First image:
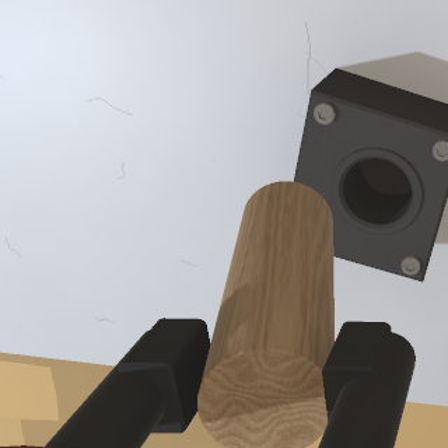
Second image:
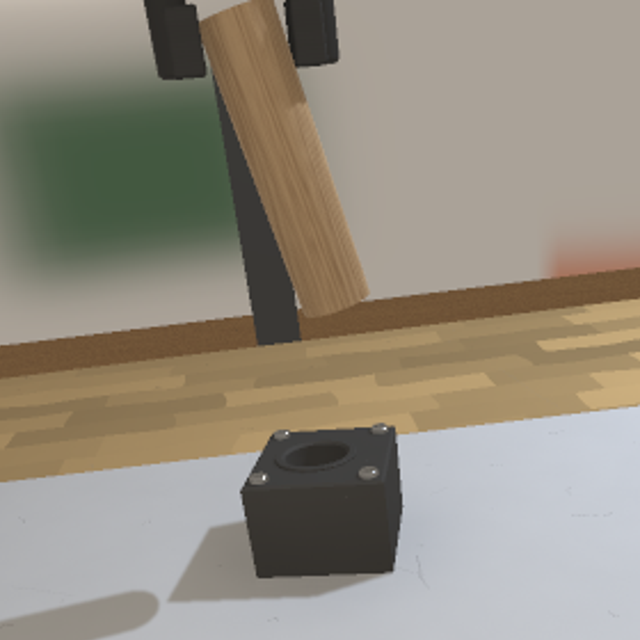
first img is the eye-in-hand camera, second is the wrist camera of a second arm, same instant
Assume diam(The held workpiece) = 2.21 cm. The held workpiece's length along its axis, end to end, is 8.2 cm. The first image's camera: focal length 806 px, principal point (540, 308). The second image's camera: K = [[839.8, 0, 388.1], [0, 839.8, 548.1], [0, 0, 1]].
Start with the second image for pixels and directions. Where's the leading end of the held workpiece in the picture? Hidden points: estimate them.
(336, 303)
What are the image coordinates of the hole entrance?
(315, 453)
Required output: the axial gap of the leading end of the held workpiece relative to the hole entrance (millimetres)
53
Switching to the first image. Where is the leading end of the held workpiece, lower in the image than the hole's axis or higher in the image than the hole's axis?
higher
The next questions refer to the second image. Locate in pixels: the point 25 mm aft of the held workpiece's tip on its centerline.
(308, 223)
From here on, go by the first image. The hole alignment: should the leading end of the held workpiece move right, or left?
right
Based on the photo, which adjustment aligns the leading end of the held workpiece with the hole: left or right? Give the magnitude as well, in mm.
12 mm right
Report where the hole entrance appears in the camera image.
(376, 193)
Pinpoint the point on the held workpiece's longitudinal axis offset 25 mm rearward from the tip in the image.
(283, 263)
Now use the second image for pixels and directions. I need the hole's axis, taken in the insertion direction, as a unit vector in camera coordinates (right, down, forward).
[0.09, 0.88, 0.47]
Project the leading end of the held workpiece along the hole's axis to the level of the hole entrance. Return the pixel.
(355, 457)
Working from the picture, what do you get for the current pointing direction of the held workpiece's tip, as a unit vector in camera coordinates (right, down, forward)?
[0.31, 0.82, 0.48]
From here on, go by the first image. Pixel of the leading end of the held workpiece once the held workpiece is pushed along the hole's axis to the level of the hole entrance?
(334, 160)
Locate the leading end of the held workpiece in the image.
(288, 222)
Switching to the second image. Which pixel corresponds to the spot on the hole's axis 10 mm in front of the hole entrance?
(311, 426)
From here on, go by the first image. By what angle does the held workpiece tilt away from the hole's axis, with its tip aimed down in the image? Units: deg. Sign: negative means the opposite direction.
-1
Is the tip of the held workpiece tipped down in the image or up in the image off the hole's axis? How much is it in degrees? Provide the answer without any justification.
1 degree up
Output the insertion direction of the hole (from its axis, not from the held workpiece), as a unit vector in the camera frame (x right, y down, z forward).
[0.00, -0.46, 0.89]
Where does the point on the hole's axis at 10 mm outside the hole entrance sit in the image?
(371, 204)
